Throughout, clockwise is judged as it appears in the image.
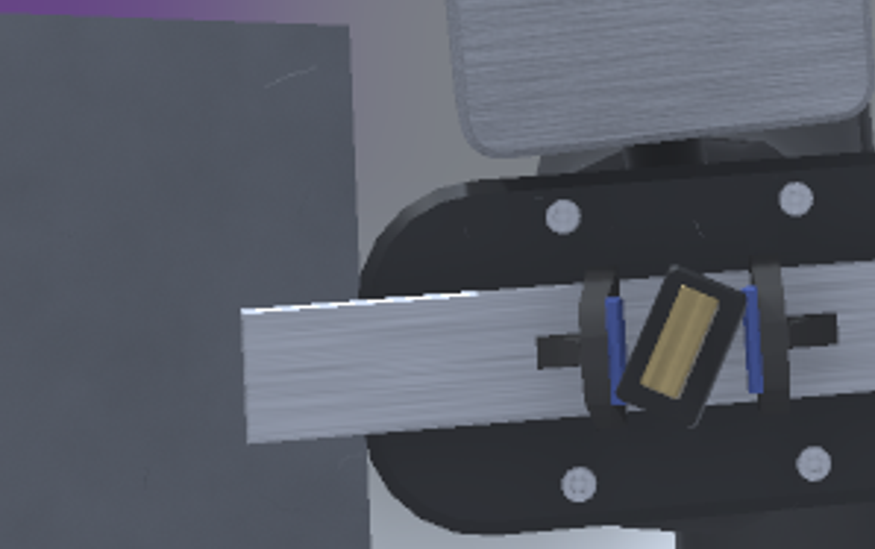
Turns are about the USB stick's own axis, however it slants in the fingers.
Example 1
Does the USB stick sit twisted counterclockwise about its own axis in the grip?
No
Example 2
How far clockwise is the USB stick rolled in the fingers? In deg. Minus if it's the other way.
27
